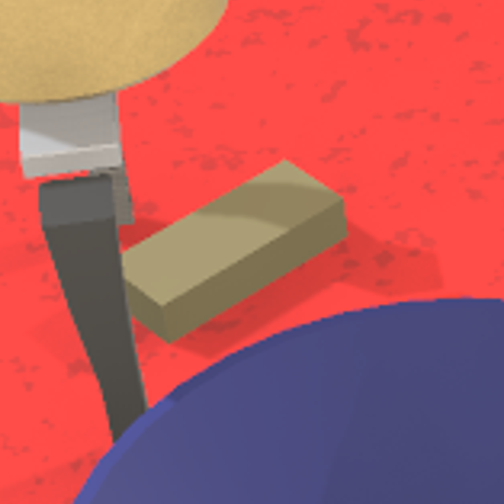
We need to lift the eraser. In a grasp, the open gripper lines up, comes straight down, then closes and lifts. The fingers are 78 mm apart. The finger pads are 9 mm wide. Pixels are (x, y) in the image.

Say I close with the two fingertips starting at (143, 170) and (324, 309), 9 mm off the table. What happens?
It's held firmly, and lifts cleanly.
